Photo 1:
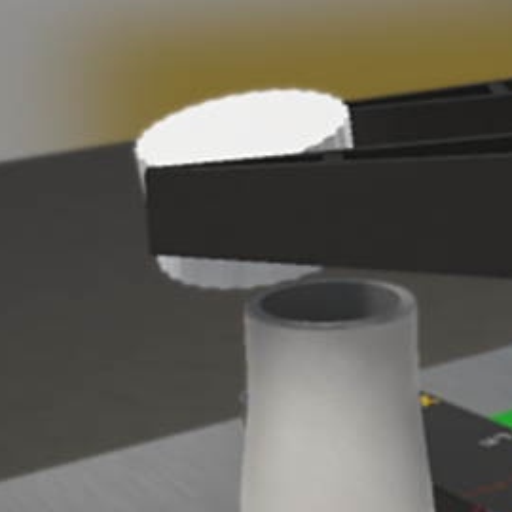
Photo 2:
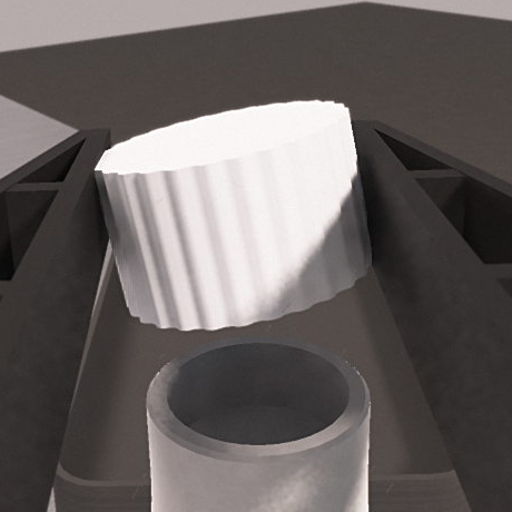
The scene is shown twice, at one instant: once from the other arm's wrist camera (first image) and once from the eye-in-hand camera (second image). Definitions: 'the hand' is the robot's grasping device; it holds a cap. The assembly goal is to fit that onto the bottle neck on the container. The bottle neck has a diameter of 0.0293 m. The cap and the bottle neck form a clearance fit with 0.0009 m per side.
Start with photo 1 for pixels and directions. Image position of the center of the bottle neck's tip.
x=329, y=301
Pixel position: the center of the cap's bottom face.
x=259, y=241
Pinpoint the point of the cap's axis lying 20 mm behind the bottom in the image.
x=240, y=130
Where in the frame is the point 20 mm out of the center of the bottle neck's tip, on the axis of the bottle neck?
x=326, y=186
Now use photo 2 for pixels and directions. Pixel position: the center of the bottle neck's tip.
x=257, y=389
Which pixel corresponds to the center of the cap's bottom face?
x=249, y=274
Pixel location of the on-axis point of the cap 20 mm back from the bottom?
x=219, y=136
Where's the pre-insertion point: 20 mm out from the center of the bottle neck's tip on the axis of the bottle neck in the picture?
x=255, y=249
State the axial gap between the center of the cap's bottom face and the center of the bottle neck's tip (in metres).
0.011 m
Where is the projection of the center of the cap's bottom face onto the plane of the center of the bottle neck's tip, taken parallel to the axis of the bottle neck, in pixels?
x=250, y=344
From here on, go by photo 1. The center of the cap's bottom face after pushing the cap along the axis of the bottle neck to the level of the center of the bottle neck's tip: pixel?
x=262, y=304
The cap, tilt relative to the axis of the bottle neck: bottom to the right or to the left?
right
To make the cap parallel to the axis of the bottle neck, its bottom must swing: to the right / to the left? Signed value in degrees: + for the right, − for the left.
-6
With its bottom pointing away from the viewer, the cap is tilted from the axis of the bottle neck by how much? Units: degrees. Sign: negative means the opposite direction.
10
